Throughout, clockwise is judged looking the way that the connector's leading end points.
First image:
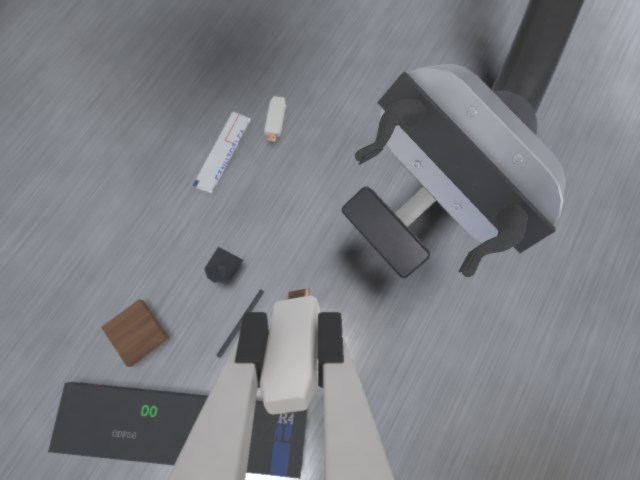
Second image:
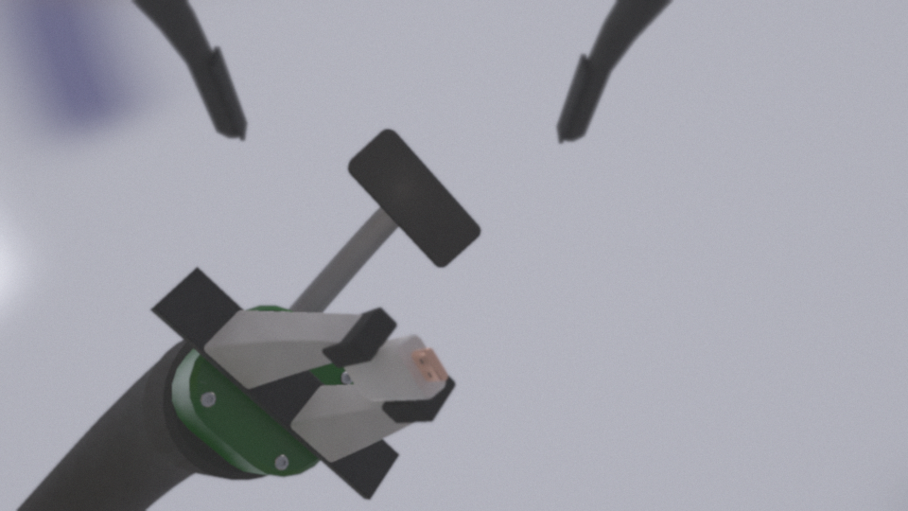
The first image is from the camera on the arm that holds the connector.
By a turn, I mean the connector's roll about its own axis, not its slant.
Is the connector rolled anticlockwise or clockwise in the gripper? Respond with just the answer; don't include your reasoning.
Anticlockwise
